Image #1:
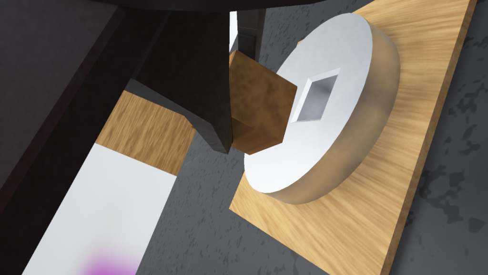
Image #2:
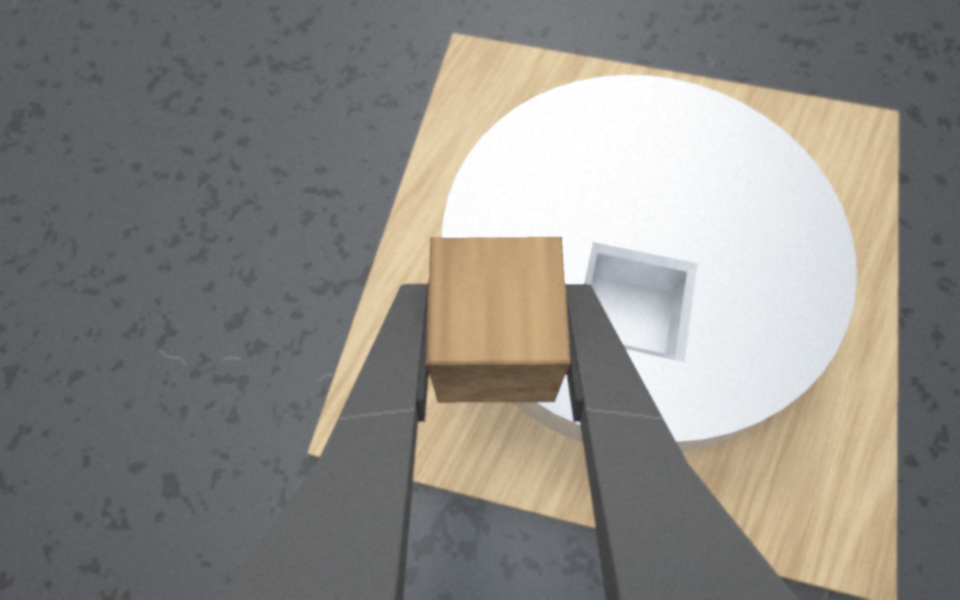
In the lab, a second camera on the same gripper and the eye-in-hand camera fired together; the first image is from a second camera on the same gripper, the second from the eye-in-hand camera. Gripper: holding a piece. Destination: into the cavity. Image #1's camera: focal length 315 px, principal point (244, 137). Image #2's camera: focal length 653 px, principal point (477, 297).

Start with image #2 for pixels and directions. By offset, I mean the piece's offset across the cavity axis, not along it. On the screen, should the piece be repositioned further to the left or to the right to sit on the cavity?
It should be repositioned further to the right.

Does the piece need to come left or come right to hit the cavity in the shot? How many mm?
Right, 26.7 mm

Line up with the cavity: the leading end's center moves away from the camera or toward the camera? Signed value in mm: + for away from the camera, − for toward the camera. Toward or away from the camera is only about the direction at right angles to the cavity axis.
32.9

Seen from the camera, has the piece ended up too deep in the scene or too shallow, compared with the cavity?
Too shallow

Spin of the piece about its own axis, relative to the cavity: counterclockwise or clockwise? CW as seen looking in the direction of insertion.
Counterclockwise

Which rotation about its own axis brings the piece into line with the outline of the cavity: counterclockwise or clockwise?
Clockwise

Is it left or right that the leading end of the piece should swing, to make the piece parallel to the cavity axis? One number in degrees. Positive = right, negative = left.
0

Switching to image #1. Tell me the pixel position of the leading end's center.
(273, 122)

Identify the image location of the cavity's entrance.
(313, 97)

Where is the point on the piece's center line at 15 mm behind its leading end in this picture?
(239, 104)

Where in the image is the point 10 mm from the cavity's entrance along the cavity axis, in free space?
(298, 87)

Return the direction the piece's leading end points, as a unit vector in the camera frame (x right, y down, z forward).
[0.85, 0.42, 0.33]

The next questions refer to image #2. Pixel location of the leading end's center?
(495, 347)

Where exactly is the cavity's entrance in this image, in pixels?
(636, 299)

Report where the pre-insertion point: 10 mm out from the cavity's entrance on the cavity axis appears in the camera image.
(645, 283)

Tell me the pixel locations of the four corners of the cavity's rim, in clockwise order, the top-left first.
(598, 249), (689, 268), (677, 353), (581, 331)

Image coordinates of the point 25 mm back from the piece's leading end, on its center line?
(497, 299)

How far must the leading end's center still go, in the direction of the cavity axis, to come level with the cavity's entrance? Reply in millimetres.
28.4 mm

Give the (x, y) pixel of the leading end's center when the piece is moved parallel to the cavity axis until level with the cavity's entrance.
(495, 384)

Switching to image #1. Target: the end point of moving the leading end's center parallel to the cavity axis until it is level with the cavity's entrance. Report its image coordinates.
(330, 153)
